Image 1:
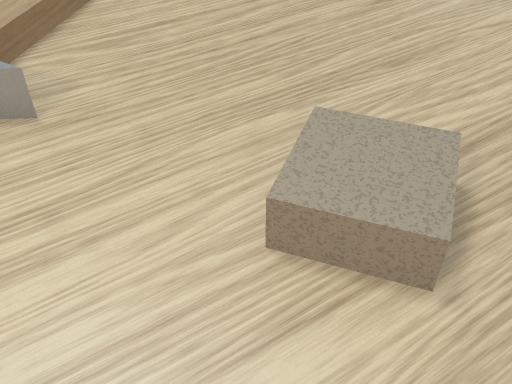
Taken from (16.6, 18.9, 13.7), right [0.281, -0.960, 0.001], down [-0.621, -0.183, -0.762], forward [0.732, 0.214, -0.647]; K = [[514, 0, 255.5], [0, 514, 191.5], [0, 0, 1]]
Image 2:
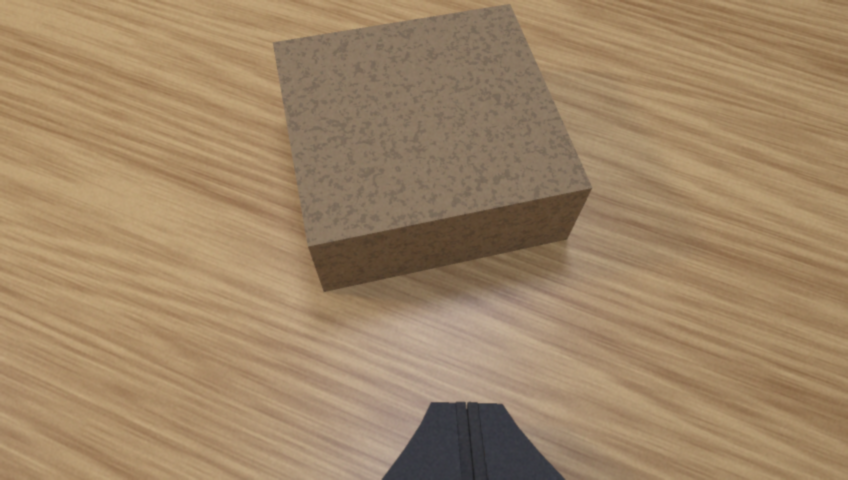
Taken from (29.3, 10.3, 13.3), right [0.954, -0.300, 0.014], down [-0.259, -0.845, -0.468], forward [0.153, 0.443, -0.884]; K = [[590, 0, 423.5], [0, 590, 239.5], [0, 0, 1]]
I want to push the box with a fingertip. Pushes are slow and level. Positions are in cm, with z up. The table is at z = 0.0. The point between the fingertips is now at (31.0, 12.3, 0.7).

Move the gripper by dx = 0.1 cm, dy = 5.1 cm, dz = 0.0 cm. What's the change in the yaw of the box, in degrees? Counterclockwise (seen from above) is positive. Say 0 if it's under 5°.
-13

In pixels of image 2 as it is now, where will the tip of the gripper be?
(401, 216)

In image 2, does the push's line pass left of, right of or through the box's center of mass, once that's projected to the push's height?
Left of it

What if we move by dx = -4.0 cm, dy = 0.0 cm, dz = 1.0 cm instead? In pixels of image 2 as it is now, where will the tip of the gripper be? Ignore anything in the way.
(261, 478)

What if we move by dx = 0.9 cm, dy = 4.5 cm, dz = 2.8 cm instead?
(446, 164)
